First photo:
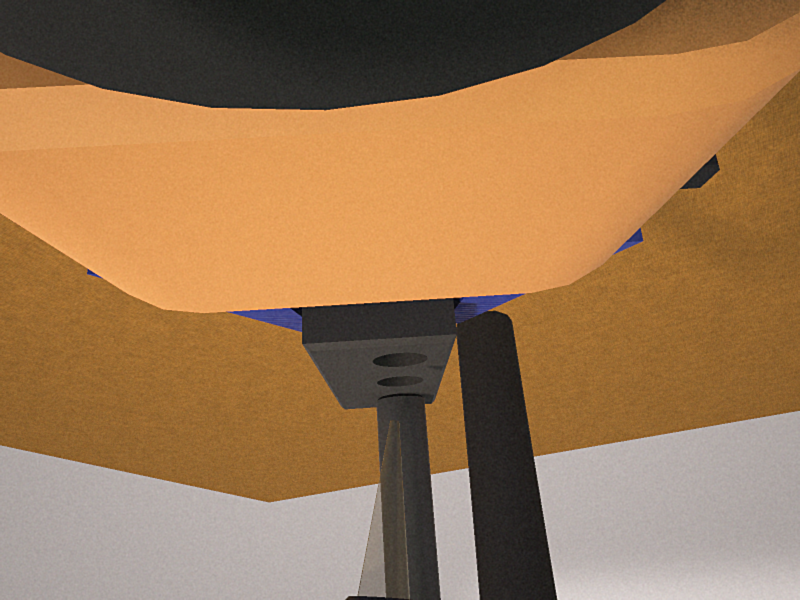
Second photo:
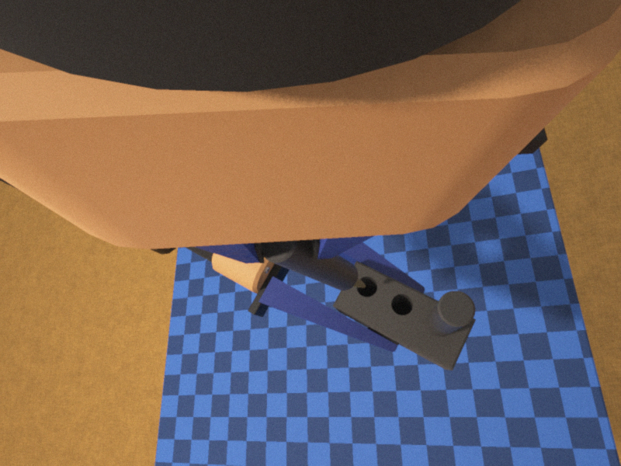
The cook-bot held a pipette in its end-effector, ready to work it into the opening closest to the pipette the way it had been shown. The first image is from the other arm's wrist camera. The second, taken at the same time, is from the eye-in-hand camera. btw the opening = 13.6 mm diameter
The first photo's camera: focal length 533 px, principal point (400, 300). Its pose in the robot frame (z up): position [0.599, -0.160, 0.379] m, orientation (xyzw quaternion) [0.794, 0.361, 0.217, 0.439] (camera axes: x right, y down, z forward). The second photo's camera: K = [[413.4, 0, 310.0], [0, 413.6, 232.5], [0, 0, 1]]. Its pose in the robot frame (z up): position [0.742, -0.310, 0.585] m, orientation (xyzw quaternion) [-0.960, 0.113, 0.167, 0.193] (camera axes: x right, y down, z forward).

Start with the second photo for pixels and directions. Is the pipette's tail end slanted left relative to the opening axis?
Yes
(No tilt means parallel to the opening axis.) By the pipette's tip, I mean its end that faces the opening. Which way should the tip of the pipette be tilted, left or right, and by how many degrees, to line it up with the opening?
Left, 13 degrees
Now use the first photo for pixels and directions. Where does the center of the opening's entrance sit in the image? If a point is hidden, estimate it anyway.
(400, 360)
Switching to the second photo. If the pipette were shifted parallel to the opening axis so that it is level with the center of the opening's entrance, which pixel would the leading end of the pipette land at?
(365, 289)
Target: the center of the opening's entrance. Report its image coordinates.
(366, 286)
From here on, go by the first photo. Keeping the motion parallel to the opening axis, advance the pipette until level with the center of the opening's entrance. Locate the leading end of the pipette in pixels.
(390, 360)
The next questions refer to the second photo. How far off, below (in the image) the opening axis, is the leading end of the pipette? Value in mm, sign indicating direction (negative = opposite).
2.1
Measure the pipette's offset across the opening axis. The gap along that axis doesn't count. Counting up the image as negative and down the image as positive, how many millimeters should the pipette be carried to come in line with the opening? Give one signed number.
-2.1 mm
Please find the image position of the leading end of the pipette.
(364, 286)
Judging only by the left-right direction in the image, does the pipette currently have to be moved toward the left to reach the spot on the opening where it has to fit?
No
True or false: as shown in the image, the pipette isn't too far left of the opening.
False
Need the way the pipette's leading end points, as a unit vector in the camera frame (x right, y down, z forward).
[0.41, 0.26, 0.88]
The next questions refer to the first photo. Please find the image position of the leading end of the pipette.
(394, 421)
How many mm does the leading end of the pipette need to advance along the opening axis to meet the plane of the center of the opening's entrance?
14.7 mm
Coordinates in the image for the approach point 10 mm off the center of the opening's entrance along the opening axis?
(402, 400)
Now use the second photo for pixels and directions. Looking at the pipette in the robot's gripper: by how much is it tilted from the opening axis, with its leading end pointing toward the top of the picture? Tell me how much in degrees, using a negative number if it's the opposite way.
1
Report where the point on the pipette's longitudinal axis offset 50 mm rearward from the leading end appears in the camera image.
(335, 271)
